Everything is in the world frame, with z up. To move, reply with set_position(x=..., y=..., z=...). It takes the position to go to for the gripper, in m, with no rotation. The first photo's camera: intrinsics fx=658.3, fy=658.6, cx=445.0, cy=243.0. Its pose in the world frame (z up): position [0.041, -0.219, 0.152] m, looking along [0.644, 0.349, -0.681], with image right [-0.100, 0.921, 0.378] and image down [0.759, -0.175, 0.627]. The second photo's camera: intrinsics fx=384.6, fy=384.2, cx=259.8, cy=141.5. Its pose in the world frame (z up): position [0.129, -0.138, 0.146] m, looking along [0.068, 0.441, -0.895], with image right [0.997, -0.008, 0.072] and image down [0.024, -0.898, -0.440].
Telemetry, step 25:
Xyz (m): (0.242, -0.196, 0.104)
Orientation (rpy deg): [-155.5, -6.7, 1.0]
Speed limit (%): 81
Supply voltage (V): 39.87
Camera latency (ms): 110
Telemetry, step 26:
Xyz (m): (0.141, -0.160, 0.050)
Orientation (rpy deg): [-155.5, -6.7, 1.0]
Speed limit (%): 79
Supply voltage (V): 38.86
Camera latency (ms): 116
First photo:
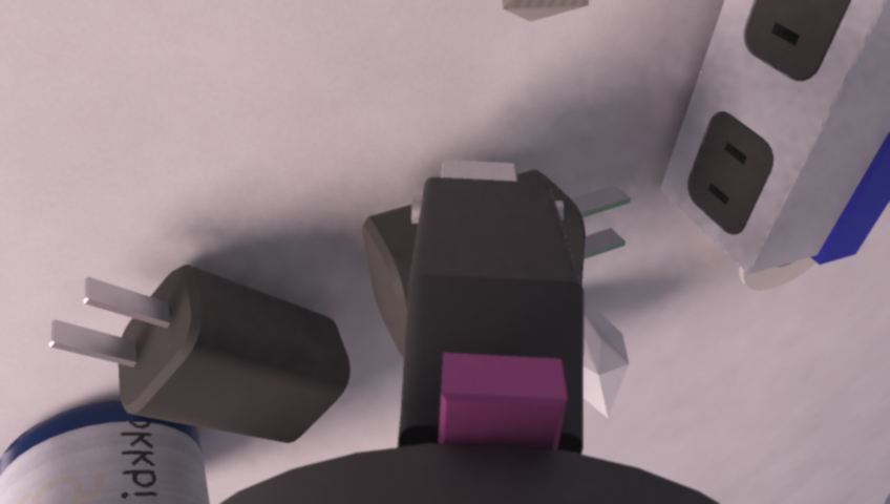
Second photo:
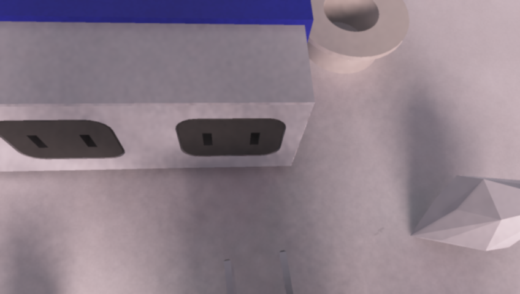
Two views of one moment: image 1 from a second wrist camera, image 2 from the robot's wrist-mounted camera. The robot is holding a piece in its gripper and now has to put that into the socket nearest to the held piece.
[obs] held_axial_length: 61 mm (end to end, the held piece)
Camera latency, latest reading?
116 ms

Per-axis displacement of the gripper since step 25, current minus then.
(-0.101, 0.036, -0.054)

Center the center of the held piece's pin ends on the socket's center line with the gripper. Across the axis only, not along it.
set_position(x=0.136, y=-0.160, z=0.049)
